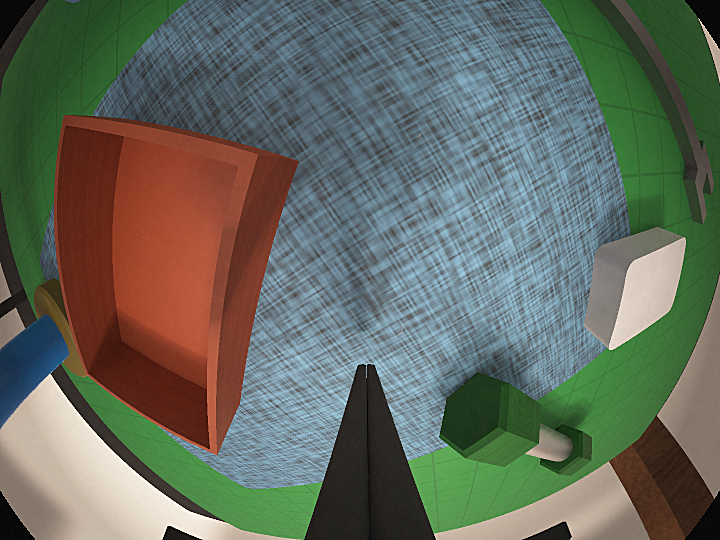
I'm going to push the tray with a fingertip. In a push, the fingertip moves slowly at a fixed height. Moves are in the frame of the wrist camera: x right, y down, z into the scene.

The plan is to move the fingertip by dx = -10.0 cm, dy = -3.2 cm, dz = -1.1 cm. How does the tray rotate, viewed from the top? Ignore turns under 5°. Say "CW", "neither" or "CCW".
neither
